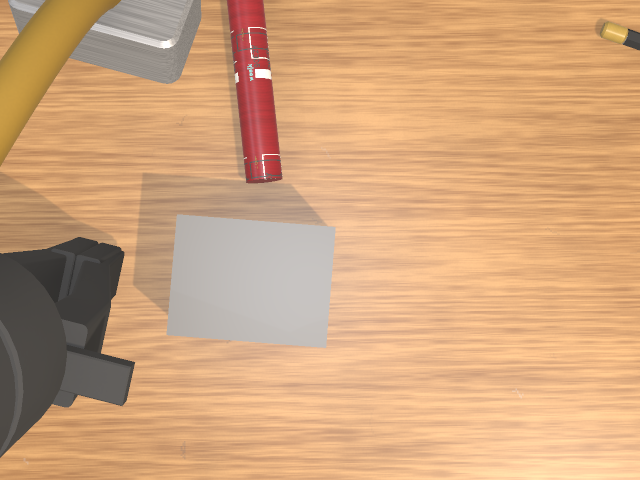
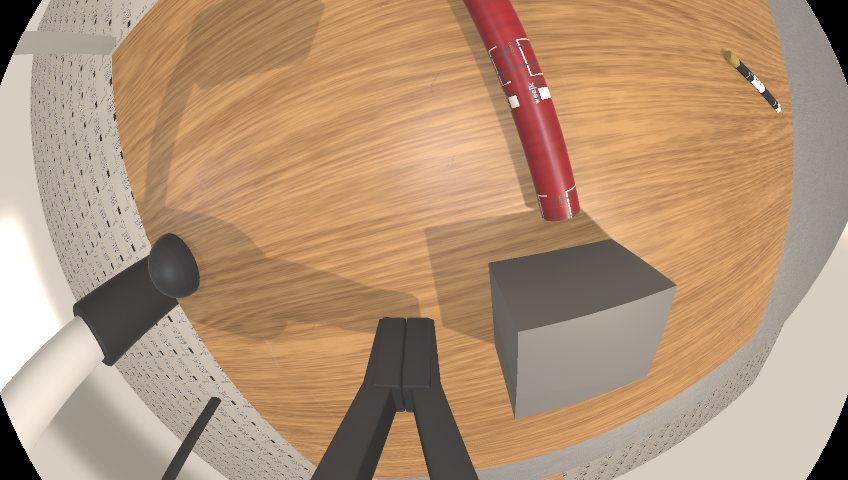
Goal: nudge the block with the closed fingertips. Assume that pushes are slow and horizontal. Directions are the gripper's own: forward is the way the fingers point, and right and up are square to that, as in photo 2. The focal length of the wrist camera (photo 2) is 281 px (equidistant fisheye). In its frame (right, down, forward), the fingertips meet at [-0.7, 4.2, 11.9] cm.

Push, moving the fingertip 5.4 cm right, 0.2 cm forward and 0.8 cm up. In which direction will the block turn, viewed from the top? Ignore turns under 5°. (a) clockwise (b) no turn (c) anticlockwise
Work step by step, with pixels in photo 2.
The push goes from [407, 334] to [528, 315].
In photo 2, it goes mostly right.
The center of mass is at [574, 323]. Projected to the push's height, it's at [562, 306].
The push's line passes through the center of mass.
Pushing right, through the center of mass, slides it with almost no turn.
Answer: b
